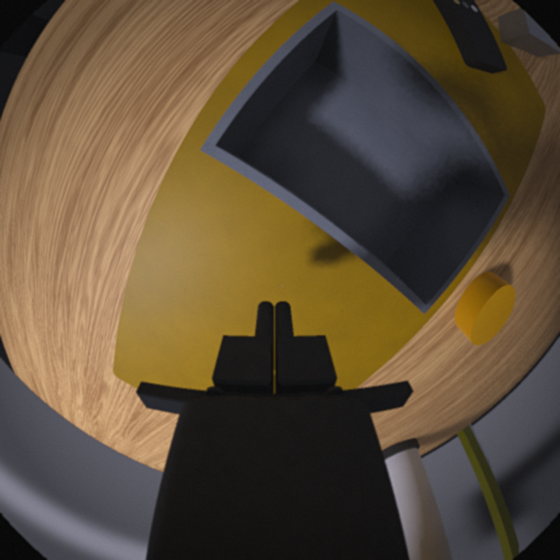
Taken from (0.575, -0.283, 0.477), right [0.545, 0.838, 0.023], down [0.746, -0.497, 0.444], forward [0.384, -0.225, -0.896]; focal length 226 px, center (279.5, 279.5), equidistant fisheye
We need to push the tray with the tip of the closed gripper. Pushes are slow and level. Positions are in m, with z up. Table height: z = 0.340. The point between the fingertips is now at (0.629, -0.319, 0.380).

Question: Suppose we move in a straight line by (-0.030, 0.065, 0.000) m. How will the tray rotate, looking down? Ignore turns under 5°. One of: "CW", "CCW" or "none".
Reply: none

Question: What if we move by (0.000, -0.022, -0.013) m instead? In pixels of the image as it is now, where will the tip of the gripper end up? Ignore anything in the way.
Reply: (243, 314)

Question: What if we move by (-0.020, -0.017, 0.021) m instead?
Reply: (214, 323)

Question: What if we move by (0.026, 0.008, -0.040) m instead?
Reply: (304, 298)
